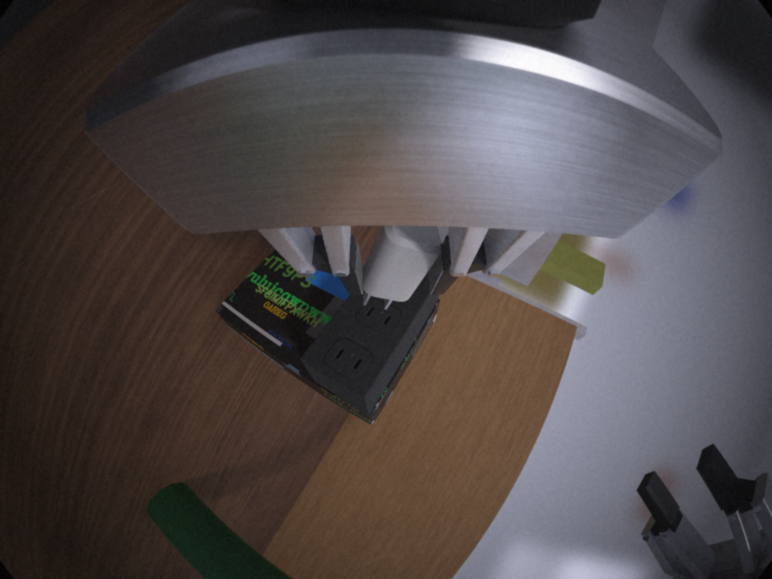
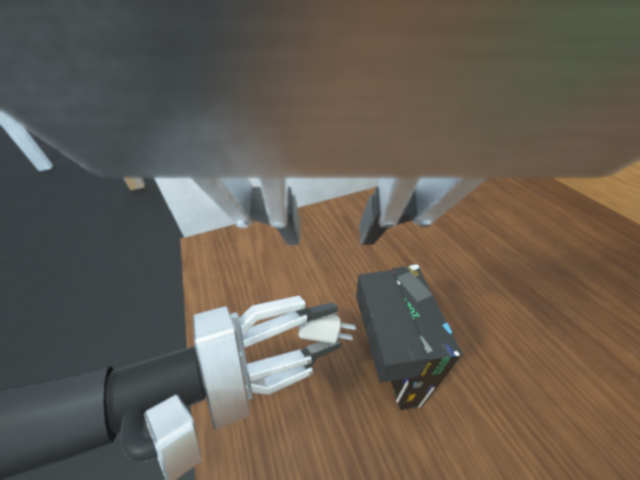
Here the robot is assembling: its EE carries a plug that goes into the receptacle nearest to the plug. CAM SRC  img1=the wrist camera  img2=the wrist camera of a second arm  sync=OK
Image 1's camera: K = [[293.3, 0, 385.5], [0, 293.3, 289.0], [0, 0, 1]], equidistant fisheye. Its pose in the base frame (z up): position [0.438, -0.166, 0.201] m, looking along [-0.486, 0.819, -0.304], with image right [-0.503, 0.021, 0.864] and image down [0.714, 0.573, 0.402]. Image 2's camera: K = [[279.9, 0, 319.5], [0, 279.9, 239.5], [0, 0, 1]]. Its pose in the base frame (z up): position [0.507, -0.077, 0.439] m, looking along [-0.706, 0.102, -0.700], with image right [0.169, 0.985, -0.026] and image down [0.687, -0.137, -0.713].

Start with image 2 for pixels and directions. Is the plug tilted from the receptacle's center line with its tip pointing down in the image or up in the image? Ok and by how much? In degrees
down, 16°
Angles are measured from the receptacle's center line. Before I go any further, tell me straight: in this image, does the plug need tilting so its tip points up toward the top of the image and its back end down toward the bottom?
Yes
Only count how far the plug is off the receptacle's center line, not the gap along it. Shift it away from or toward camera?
Away
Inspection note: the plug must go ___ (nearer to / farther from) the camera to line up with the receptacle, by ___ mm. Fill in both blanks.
Farther from, 1.8 mm
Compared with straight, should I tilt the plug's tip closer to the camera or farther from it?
Closer to the camera.
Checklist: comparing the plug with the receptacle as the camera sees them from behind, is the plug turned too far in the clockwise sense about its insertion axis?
No
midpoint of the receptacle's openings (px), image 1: (378, 315)
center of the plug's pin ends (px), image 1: (374, 303)
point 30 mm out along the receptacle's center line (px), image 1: (377, 286)
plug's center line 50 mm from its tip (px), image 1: (407, 244)
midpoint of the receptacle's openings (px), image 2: (369, 327)
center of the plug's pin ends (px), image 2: (353, 332)
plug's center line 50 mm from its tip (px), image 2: (310, 325)
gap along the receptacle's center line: 18.7 mm
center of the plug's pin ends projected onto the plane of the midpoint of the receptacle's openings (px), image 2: (370, 330)
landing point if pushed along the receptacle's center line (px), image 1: (376, 319)
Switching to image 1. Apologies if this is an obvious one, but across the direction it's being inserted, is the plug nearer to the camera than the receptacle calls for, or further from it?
nearer
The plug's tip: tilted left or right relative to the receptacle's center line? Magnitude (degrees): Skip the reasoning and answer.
left, 19°
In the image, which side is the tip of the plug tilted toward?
Left
